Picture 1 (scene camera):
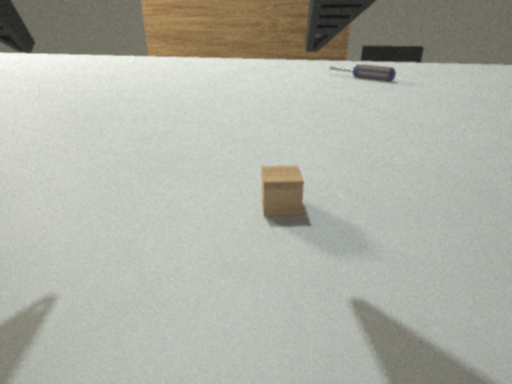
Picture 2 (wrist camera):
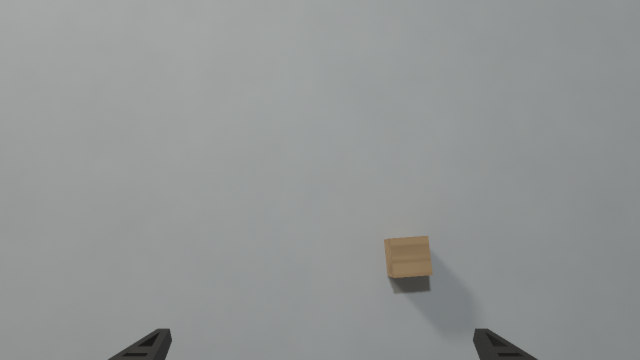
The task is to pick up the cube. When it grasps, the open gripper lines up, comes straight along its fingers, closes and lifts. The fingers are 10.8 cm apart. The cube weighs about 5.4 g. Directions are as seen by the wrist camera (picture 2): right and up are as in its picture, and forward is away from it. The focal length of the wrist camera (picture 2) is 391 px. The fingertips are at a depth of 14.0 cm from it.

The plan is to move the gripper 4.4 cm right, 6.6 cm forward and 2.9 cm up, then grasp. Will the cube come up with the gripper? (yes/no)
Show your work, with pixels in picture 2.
Open fingertips: (302, 229) and (508, 229)
Their height above the table: 2.8 cm
Way in: clear.
Between the pads: nothing. They close 0.9 cm to the side of it.
Answer: no

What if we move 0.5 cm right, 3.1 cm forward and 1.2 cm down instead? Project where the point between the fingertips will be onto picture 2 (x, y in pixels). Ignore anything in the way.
(332, 333)

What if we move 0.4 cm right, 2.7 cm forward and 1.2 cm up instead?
(330, 280)

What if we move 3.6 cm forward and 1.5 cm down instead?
(321, 335)
